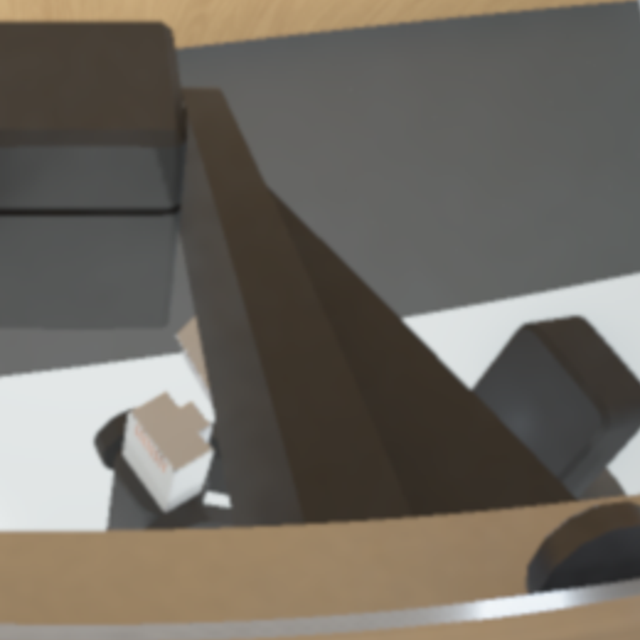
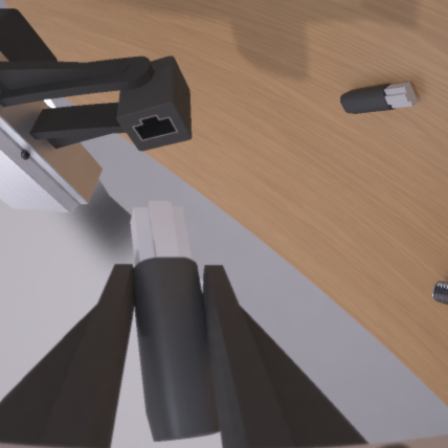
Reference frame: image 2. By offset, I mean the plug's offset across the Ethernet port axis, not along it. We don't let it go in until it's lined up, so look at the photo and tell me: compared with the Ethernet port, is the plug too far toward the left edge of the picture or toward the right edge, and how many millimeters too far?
Toward the right edge, 0.8 mm

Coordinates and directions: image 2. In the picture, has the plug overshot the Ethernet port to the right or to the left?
It has overshot to the right.

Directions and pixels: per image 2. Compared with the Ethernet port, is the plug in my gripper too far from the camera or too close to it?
It's too close to the camera.

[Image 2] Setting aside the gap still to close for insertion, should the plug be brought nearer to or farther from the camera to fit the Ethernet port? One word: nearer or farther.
farther

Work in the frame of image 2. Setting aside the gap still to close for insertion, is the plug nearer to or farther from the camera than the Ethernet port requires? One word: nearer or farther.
nearer

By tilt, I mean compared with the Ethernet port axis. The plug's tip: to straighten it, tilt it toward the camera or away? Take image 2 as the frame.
Toward, by 2°.

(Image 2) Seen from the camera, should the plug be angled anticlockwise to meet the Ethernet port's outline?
Yes

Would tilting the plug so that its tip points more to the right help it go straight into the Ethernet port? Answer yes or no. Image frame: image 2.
yes

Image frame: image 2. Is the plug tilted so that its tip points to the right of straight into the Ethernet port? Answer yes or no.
no

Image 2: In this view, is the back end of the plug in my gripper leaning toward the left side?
No
